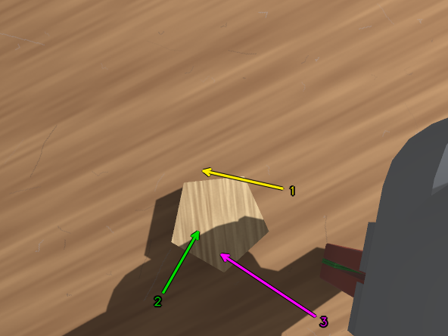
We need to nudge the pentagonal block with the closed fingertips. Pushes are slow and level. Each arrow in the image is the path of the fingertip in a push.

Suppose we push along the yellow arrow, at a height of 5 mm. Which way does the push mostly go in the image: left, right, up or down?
left

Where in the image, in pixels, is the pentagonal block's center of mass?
[217, 220]

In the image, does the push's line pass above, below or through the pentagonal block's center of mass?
Above it

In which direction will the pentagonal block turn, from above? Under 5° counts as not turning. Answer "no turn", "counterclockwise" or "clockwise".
counterclockwise
